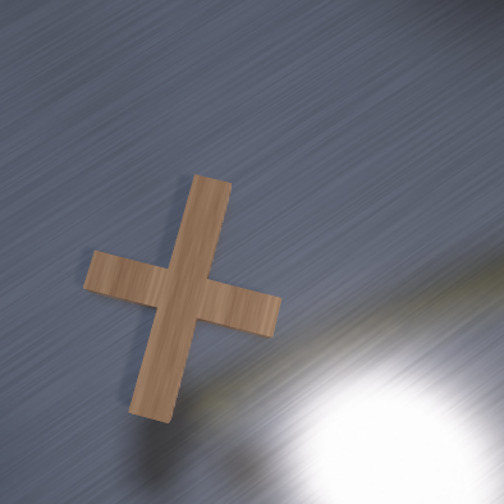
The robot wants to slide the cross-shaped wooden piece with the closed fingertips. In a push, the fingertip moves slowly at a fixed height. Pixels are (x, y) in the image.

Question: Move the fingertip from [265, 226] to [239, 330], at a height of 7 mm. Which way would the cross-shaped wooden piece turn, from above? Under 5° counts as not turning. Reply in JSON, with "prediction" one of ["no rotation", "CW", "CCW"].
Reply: {"prediction": "CW"}
